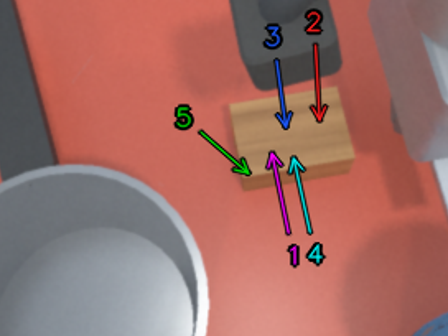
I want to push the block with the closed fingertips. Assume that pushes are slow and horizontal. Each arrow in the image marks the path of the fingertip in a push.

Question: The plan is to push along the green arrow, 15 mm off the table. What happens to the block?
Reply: It slides, and turns counterclockwise by about 20° (seen from above).
